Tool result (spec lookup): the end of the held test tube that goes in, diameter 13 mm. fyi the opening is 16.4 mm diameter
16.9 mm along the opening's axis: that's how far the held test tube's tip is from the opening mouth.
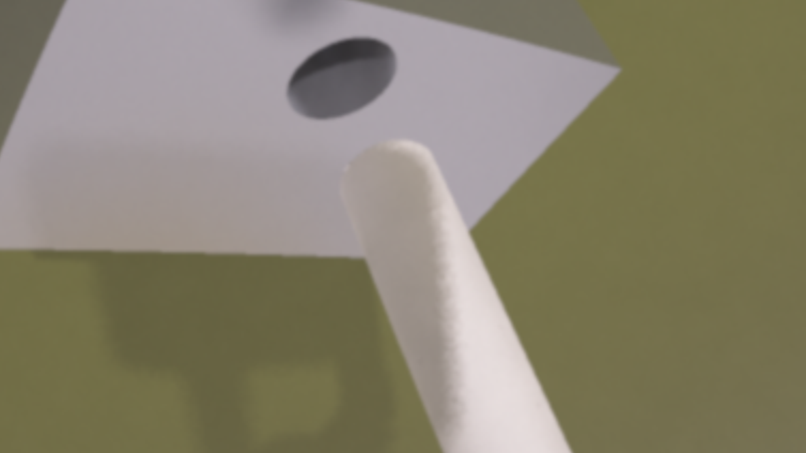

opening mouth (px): (342,79)
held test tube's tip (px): (384,171)
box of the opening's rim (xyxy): [287, 37, 397, 119]
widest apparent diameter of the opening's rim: 117 px
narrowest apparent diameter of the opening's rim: 72 px
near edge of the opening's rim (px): (326,45)
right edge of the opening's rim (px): (395,55)
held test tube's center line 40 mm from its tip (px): (497,431)
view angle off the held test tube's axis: 52°
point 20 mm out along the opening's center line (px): (392,188)
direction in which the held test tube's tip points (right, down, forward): [-0.39, -0.82, 0.42]
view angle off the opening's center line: 51°
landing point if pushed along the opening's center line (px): (342,79)
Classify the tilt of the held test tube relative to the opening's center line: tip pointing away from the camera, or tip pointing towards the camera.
away
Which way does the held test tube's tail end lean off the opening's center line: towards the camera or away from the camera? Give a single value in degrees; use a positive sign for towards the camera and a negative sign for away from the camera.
5
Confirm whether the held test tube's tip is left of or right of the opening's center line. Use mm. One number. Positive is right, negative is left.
0.0
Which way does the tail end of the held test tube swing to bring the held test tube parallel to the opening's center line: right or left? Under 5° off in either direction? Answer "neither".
neither
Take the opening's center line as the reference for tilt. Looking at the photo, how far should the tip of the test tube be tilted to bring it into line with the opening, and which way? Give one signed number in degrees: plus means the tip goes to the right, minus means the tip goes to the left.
-2°
